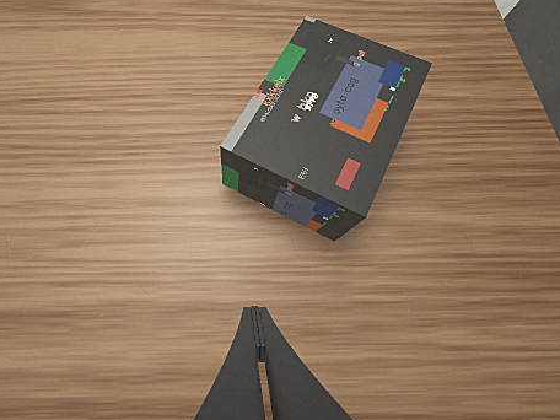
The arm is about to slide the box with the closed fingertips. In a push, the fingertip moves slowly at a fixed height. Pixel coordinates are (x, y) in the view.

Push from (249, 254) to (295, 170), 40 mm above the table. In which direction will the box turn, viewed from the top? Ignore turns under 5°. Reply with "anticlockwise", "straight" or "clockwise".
straight

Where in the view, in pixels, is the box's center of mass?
(320, 127)

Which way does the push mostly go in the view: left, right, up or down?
up
